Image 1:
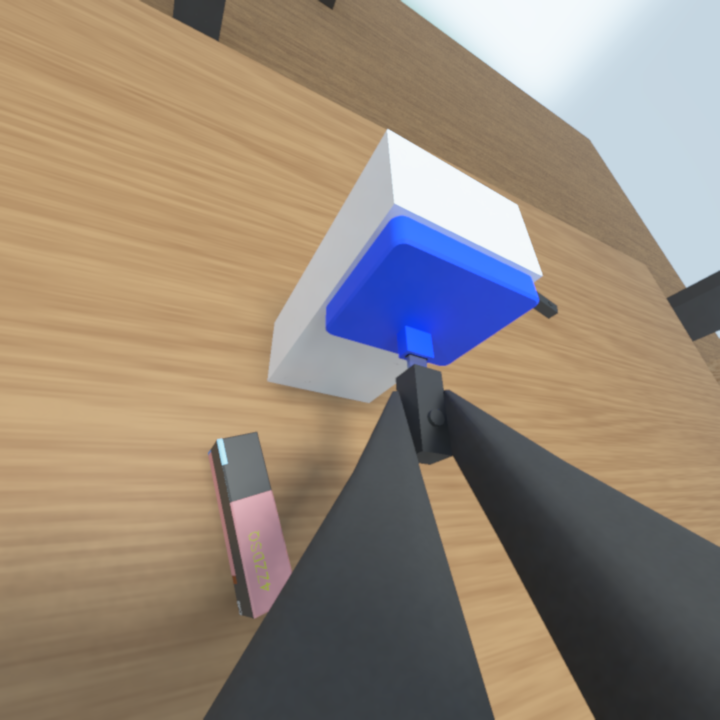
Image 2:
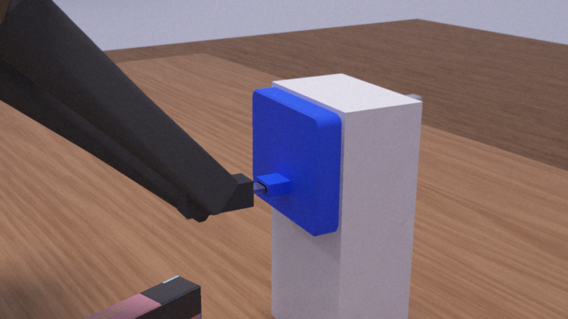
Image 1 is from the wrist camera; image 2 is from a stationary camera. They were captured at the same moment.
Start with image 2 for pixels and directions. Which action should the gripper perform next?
It's lined up and straight, so push it straight in.
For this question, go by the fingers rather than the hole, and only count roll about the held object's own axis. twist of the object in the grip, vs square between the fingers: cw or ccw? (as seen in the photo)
cw
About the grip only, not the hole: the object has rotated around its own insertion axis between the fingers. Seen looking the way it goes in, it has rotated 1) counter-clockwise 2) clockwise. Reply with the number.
2
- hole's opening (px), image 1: [416, 358]
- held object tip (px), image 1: [416, 358]
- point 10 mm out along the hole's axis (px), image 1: [419, 385]
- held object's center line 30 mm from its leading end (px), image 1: [425, 448]
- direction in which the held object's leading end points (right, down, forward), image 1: [-0.01, -0.86, 0.51]
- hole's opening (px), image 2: [262, 187]
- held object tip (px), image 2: [261, 187]
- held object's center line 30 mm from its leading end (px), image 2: [189, 200]
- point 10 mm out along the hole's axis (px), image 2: [238, 191]
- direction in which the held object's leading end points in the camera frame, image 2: [0.88, -0.15, 0.45]
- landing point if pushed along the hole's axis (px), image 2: [262, 187]
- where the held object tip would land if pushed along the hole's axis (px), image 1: [416, 358]
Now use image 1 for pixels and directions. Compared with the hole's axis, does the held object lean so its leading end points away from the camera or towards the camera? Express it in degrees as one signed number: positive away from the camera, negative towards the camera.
0
